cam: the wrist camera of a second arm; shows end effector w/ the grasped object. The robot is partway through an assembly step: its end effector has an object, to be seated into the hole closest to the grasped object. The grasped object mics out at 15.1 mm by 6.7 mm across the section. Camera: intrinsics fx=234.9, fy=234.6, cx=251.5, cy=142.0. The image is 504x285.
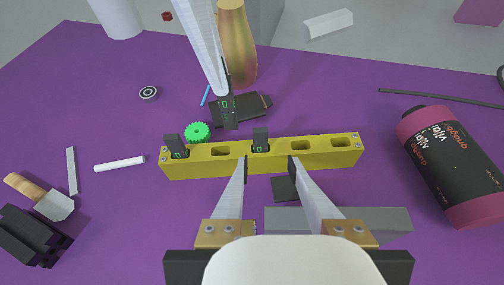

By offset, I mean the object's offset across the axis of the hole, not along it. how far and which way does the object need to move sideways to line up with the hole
17.4 mm left

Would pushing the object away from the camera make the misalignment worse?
Yes

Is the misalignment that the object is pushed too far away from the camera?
Yes

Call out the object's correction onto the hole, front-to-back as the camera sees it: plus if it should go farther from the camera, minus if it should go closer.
-21.6 mm
